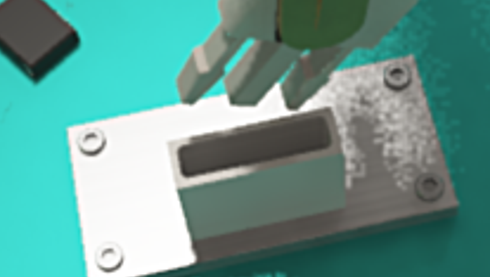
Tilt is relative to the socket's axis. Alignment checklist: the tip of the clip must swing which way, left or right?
right

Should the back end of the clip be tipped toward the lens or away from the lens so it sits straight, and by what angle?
Toward the lens, 4°

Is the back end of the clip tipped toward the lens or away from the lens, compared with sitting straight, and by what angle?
Away from the lens, 4°

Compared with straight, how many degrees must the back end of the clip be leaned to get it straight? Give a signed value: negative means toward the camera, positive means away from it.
-4°

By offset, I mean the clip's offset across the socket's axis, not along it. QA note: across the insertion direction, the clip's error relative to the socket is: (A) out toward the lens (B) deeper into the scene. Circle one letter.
B

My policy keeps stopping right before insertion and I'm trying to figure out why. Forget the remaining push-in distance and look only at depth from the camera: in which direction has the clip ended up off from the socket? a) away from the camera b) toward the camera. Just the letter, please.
a

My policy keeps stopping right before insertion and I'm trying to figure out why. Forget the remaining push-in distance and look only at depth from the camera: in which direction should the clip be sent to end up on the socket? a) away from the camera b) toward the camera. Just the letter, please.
b

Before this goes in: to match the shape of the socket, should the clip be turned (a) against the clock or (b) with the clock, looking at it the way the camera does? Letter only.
b

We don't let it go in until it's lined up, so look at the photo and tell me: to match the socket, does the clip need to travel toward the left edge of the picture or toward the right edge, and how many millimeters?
Toward the right edge, 1.7 mm

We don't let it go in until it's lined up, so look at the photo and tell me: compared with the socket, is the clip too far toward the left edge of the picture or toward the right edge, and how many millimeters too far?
Toward the left edge, 1.7 mm
